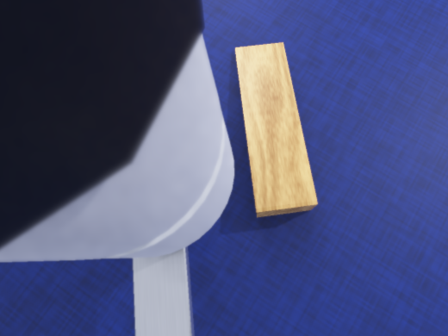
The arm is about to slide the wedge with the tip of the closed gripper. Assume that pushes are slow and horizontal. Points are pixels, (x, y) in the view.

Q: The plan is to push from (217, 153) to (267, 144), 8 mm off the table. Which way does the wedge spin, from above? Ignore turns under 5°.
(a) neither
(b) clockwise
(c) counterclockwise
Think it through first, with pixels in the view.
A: In the view, it goes mostly right.
The center of mass is at (274, 142).
The push's line passes through the center of mass.
Pushing right, through the center of mass, slides it with almost no turn.
Answer: a
